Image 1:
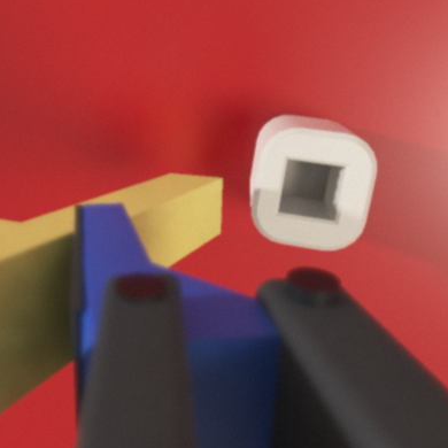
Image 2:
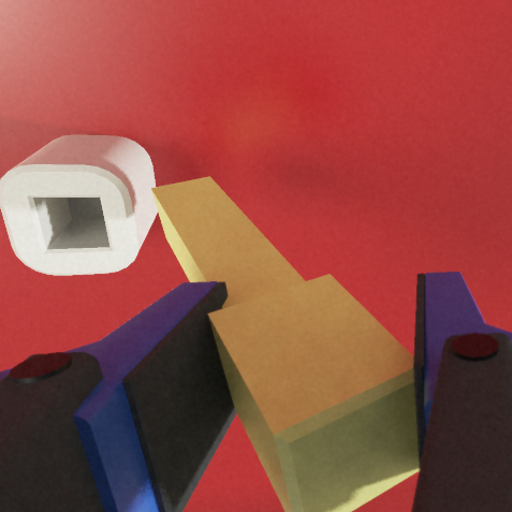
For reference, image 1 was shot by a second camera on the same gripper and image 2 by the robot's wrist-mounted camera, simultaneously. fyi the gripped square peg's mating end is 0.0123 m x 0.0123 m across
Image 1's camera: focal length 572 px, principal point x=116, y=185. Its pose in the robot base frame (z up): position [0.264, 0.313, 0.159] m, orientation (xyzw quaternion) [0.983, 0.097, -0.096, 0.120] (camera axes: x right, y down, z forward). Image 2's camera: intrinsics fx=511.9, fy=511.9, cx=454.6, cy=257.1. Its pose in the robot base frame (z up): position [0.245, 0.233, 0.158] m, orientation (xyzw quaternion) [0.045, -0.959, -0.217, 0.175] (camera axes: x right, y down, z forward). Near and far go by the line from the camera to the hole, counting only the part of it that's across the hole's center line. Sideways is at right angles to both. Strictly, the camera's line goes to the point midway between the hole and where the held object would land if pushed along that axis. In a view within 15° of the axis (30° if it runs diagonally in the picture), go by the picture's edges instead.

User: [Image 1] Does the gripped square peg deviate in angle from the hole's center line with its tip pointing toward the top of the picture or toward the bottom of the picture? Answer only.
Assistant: Down

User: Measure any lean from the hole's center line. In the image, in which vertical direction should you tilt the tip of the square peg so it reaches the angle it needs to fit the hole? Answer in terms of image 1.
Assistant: Up

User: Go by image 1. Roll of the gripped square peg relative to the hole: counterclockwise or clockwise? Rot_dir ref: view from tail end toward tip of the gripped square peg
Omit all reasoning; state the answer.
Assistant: Counterclockwise

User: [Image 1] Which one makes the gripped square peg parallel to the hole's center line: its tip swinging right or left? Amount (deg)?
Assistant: Left, 18 degrees

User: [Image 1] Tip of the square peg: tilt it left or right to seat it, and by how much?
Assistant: Left by 18°

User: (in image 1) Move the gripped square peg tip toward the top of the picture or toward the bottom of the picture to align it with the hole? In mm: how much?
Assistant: Up, 2.9 mm

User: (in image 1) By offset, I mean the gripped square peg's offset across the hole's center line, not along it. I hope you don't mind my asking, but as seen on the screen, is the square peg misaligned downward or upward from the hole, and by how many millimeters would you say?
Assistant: Downward, 2.9 mm
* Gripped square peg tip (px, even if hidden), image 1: x=196, y=202
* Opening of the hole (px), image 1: x=311, y=190
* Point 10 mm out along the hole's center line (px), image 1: x=317, y=201
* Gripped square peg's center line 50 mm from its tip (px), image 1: x=68, y=262
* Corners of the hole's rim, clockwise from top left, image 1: x=287, y=159, x=346, y=167, x=335, y=222, x=277, y=213
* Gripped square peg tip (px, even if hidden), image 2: x=187, y=206
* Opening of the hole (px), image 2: x=72, y=224
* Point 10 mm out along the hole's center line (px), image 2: x=57, y=242
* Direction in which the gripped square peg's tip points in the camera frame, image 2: [-0.60, -0.40, 0.70]
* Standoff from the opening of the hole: 4.0 mm
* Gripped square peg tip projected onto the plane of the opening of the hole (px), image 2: x=189, y=200
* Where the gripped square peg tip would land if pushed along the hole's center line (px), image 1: x=198, y=197

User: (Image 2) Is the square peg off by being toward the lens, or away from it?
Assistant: Toward the lens, 17.9 mm.

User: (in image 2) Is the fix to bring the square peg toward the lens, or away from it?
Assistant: Away from the lens, 17.9 mm.
